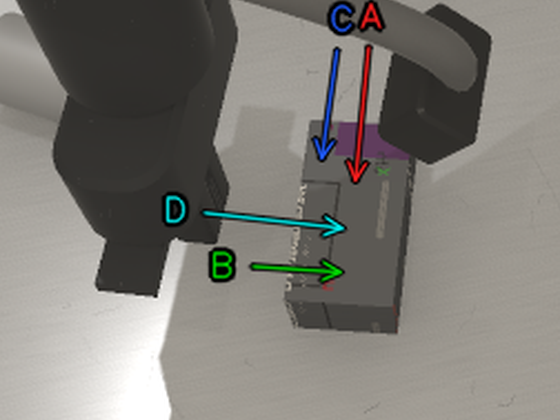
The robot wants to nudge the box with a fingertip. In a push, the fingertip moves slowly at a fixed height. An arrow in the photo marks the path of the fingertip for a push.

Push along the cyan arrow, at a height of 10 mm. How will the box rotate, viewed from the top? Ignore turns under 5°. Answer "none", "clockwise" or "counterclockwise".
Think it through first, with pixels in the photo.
The push goes from (204, 212) to (342, 228).
In the photo, it goes mostly right.
The center of mass is at (353, 226).
The push's line passes through the center of mass.
Pushing right, through the center of mass, slides it with almost no turn.
Answer: none
